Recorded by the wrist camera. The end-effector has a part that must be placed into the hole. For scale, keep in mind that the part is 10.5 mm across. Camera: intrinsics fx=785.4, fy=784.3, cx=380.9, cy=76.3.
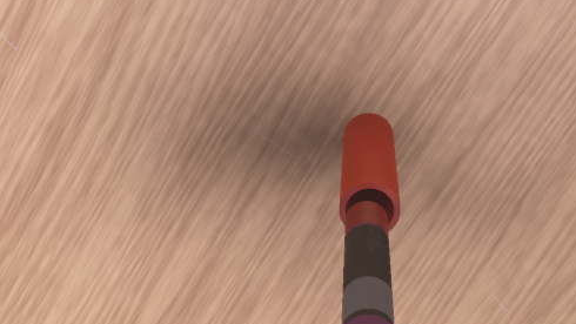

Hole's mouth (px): (369, 210)
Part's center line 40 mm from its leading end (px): (367, 313)
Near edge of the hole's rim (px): (369, 188)
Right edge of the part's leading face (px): (383, 217)
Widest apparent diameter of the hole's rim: 49 px
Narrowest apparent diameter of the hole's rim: 43 px
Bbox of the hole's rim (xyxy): [345, 188, 394, 232]
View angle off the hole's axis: 28 degrees
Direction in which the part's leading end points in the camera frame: [-0.03, -0.31, 0.95]
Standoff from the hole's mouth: 4.5 mm
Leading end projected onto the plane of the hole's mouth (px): (366, 209)
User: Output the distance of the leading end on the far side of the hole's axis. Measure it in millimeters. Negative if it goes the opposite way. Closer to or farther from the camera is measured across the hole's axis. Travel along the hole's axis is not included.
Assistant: -0.3
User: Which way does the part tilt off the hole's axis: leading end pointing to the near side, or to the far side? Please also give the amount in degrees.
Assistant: 0 degrees
